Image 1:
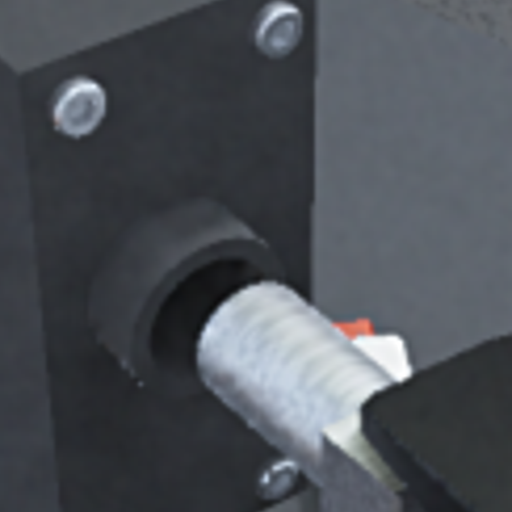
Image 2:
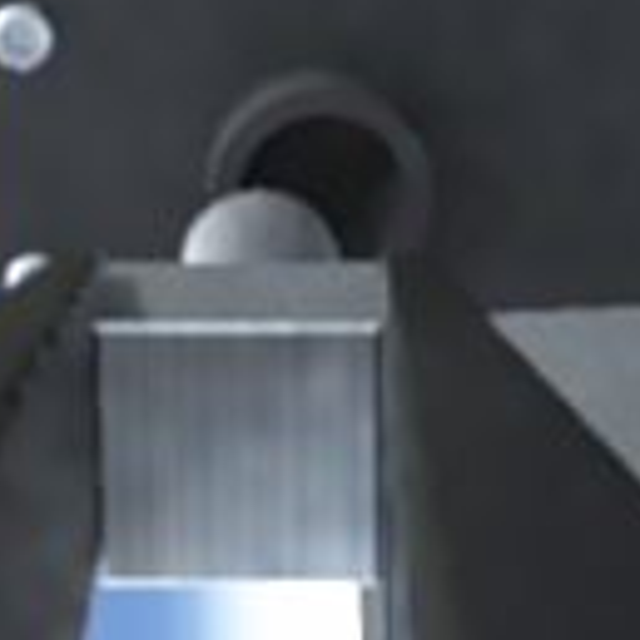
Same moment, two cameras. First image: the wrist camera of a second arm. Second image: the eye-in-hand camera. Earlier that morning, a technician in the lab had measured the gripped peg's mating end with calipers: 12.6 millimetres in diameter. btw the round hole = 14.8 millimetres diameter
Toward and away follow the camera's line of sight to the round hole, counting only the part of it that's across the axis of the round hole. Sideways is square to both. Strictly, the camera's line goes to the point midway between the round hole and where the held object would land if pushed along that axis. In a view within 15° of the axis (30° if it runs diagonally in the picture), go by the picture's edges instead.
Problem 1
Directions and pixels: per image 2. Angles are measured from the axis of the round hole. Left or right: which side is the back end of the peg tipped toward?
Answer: Left
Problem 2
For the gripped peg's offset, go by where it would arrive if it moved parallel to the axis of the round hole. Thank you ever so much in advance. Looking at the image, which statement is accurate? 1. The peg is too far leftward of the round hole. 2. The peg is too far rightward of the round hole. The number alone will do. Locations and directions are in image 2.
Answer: 1
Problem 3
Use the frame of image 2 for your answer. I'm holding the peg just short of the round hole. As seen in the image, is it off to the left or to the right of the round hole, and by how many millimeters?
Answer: To the left, 6.0 mm
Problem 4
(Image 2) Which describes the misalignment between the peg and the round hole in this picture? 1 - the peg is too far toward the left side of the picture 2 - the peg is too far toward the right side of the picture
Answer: 1
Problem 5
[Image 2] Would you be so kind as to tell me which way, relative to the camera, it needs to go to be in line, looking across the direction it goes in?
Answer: Toward the camera
